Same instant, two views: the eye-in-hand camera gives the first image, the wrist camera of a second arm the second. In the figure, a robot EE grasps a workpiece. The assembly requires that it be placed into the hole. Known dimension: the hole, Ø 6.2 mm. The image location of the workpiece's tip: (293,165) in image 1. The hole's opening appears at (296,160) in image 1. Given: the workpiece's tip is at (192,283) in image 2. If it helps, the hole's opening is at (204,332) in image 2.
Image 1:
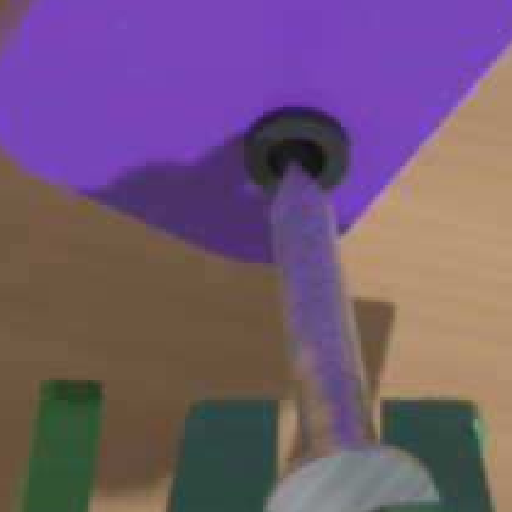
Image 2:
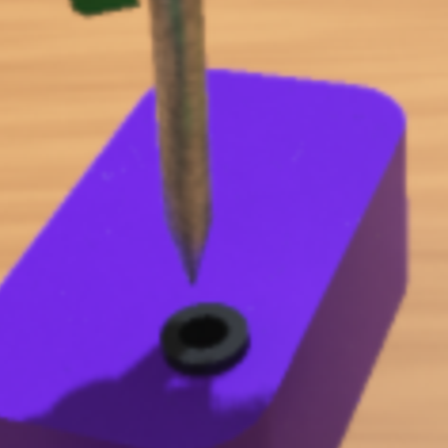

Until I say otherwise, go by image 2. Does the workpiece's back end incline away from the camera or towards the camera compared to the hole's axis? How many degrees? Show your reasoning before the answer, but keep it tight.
Tip at (192,283)
30 mm back along its center line: (178,41)
If it were straight, that would be at (157,65)
The difference has a component of 24.2 px away from the camera
At about 4.78 px/mm, that's 24.2 / 4.78 = 5.1 mm
Its back end leans asin(5.1 / 30) = 10° that way, so its tip points towards the camera
Final answer: 10 degrees away
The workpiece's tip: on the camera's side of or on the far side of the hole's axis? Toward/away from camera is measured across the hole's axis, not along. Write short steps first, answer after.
Image 2: tip at (192,283), hole at (204,332)
Image 1: tip at (293,165), hole at (296,160)
Let g be the gap along the axis, d the offset away from image 2's camera, and s the offset to the right in image 2
s ≈ -0.4 mm
In image 2 it looks 6.0 mm out along the axis: 0.75 g + 0.67 d = 6.0
In image 1 it looks 0.4 mm out along the axis: 0.65 g - 0.76 d + 0.03 s = 0.4
Solving: g = 4.8 mm, d = 3.6 mm
Final answer: Far side
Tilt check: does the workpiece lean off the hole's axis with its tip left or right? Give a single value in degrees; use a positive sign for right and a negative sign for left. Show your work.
Tip at (192,283)
30 mm back along its center line: (178,41)
If it were straight, that would be at (157,65)
The difference has a component of 24.7 px right
At about 9.34 px/mm, that's 24.7 / 9.34 = 2.6 mm
Its back end leans asin(2.6 / 30) = 5° that way, so its tip points left
Final answer: -5
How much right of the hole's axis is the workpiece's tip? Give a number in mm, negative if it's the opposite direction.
-0.4
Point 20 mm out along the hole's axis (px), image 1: (294,300)
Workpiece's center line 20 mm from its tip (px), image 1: (312,282)
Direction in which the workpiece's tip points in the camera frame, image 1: [-0.10, -0.47, 0.87]
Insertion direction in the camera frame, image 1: [0.00, -0.61, 0.79]
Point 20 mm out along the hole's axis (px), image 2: (182,198)
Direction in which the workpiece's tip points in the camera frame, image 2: [0.03, 0.85, 0.53]
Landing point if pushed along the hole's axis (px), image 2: (197,313)
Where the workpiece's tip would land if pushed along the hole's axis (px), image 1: (294,133)
